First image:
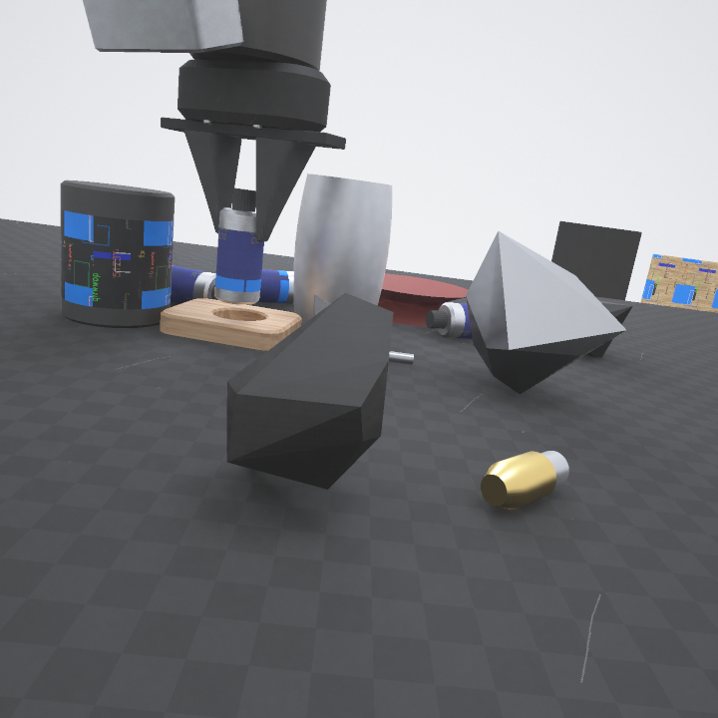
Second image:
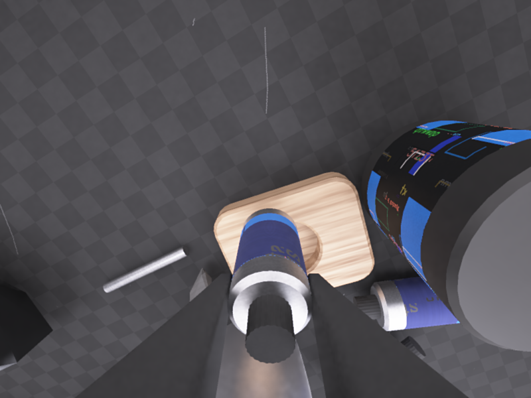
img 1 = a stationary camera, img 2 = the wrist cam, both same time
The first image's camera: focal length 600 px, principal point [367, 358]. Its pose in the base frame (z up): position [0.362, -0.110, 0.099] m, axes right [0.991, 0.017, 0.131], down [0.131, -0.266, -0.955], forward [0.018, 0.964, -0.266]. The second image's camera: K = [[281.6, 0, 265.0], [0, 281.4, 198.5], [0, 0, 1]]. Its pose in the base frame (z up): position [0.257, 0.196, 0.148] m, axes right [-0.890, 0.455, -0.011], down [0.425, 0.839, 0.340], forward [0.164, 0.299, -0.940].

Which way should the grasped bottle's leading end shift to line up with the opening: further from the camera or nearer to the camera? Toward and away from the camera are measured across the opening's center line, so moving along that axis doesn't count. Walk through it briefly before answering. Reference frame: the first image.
The first image: leading end at [236, 300], opening at [240, 314]
The second image: leading end at [269, 232], opening at [289, 250]
Let g be the gap along the axis, d the offset away from the first image's camera, and s the offset to the right in the first image
s ≈ -2.6 mm
In the first image it looks 8.0 mm out along the axis: 0.98 g + 0.22 d = 8.0
In the second image it looks -9.9 mm out along the axis: 0.51 g + 0.74 d + 0.44 s = -9.9
Solving: g = 12.8 mm, d = -20.7 mm
Answer: further
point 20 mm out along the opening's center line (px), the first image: [242, 283]
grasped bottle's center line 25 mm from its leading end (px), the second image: [269, 260]
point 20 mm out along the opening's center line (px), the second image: [292, 272]
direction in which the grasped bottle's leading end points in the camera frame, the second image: [0.01, -0.34, 0.94]
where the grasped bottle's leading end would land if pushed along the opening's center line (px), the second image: [269, 221]
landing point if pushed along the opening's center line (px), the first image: [235, 320]

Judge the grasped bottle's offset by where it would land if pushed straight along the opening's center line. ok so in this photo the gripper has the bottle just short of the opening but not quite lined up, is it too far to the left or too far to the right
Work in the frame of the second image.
too far to the left

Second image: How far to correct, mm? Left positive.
-9.3 mm
